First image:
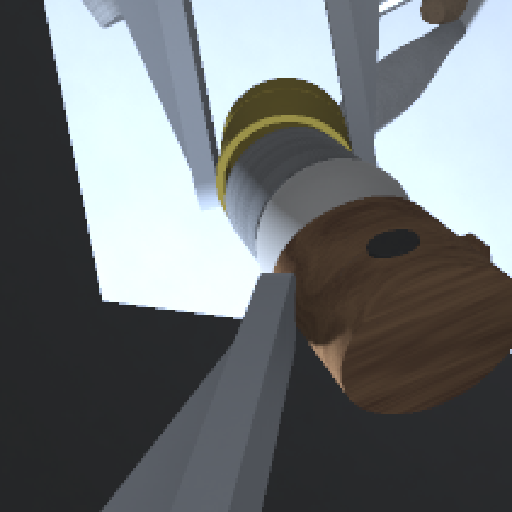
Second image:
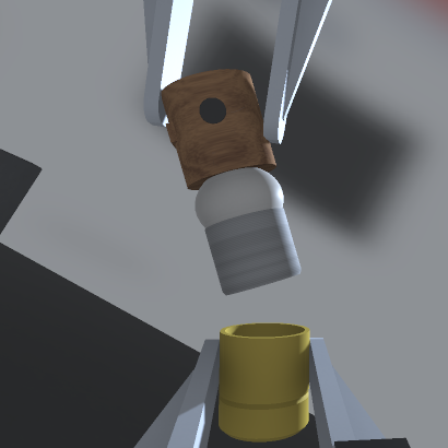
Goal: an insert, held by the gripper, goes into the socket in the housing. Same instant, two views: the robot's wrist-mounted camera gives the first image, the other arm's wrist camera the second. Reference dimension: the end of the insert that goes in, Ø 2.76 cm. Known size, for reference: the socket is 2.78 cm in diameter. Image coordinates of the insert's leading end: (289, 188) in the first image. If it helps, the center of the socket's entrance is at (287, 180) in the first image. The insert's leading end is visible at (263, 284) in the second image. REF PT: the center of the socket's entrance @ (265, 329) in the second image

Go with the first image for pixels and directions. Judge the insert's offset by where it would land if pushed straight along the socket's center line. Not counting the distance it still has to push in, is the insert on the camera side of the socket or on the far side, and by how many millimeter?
On the camera side, 4 mm.

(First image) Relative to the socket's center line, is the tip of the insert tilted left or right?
left

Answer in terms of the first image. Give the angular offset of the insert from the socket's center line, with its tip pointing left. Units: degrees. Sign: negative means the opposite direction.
17
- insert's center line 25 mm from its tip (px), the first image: (331, 231)
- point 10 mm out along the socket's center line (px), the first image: (288, 197)
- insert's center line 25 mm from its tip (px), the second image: (243, 213)
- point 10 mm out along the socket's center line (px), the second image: (265, 301)
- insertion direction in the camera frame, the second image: [-0.01, 1.00, -0.01]
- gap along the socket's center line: 16 mm
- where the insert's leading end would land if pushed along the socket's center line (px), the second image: (262, 331)
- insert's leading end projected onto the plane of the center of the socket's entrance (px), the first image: (288, 161)
